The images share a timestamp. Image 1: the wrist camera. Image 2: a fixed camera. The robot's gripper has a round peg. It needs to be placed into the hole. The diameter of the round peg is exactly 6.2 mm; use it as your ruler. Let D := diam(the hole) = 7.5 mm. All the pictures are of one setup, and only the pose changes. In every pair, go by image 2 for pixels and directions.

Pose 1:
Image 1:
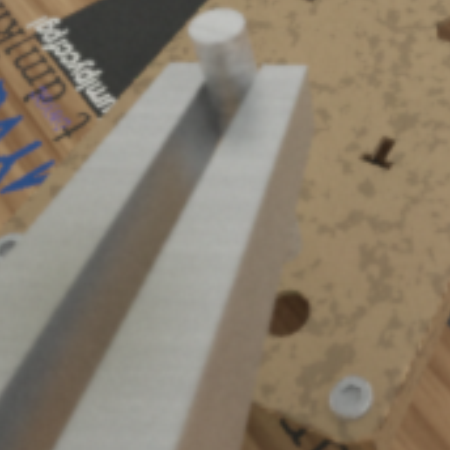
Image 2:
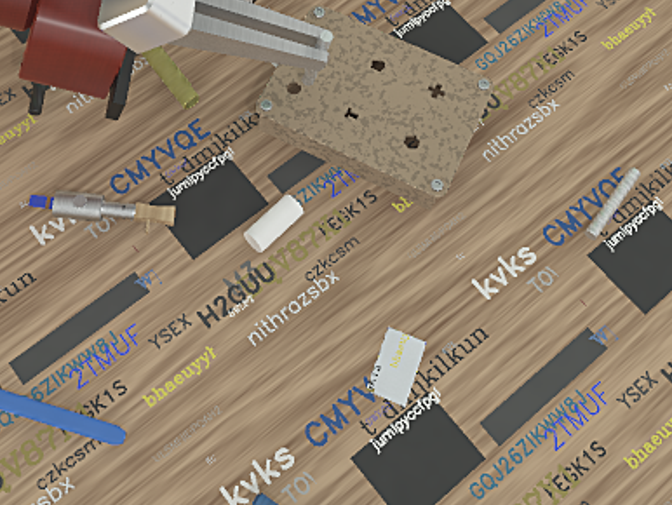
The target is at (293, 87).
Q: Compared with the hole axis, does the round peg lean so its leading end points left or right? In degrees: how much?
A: left, 7 deg
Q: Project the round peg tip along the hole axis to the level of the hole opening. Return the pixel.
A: (306, 88)

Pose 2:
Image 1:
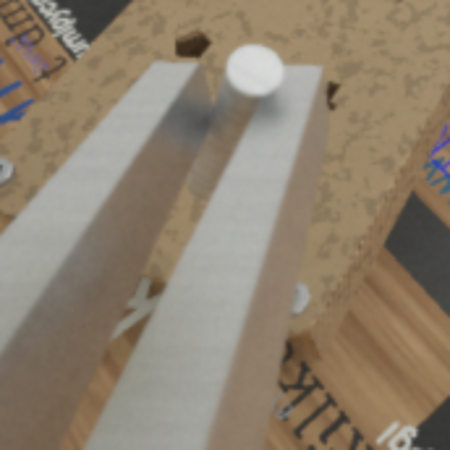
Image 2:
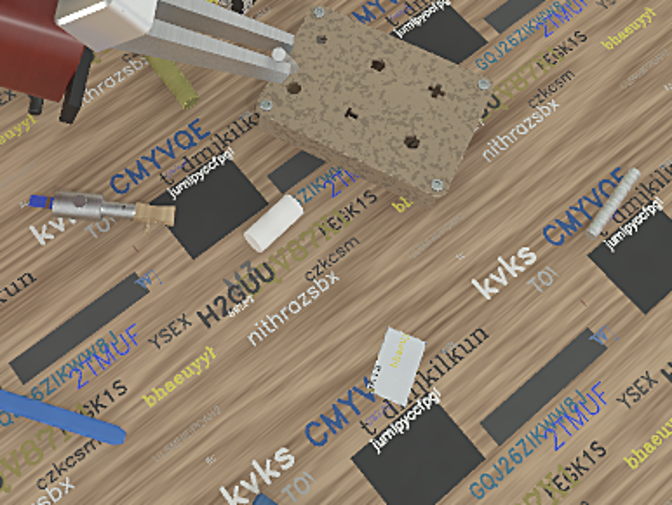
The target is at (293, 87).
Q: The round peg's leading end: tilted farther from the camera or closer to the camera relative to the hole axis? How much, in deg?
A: farther, 23 deg
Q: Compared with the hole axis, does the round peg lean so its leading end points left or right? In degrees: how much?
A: right, 9 deg
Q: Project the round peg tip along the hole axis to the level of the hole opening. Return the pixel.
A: (290, 87)

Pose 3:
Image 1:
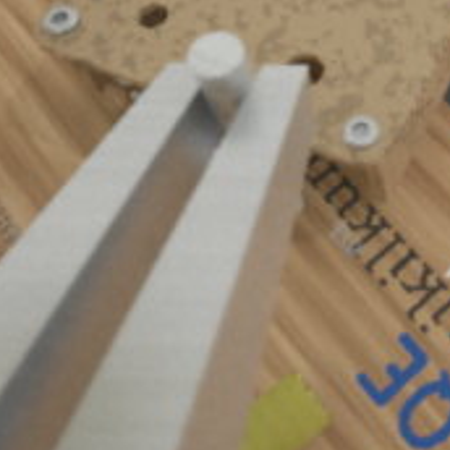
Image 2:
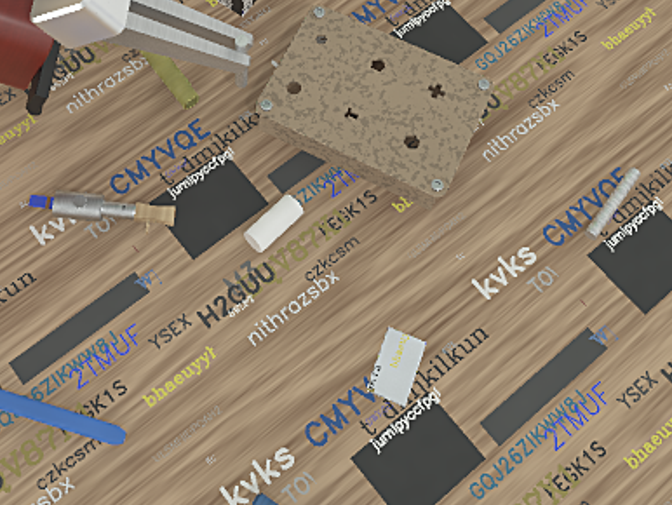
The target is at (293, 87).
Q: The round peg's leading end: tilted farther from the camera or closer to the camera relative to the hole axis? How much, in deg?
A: farther, 2 deg
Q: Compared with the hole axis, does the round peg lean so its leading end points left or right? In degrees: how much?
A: right, 1 deg
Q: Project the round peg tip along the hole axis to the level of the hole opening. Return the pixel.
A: (241, 84)
